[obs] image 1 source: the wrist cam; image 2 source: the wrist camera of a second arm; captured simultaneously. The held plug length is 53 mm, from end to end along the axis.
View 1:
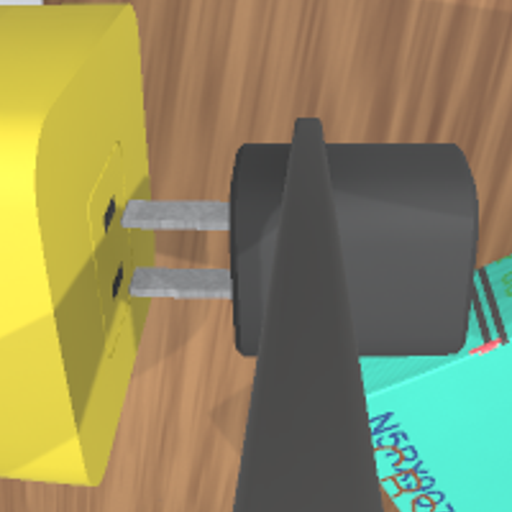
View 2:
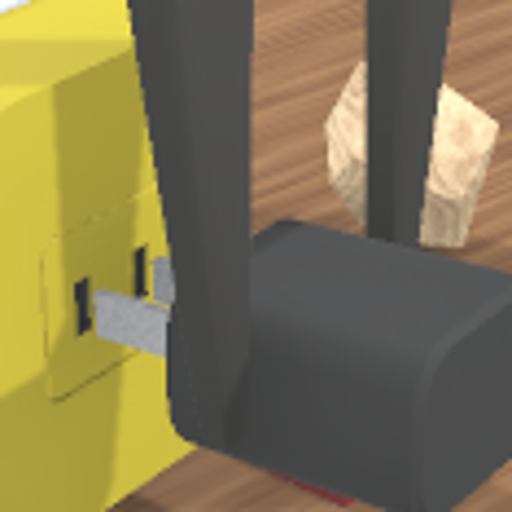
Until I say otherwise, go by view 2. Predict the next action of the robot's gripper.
It's lined up and straight, so slide it straight in.
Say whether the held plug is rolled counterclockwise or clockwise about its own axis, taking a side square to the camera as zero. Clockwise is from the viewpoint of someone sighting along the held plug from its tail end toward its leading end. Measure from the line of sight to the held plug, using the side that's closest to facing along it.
counterclockwise
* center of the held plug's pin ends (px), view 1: [127, 248]
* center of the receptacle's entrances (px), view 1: [113, 248]
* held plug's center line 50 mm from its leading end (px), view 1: [443, 249]
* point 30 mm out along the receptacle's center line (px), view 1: [302, 251]
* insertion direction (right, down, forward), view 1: [-1.00, 0.00, 0.00]
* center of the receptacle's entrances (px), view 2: [112, 289]
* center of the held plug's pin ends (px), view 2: [125, 294]
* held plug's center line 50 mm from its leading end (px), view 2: [465, 394]
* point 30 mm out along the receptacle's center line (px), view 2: [303, 345]
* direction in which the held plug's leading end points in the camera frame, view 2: [-0.73, -0.22, 0.65]
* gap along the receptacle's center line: 2.3 mm
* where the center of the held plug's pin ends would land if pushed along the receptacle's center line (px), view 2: [112, 290]
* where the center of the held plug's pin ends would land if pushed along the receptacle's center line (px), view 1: [113, 247]
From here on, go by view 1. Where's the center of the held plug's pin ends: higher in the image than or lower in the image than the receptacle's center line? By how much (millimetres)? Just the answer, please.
higher, 0.1 mm
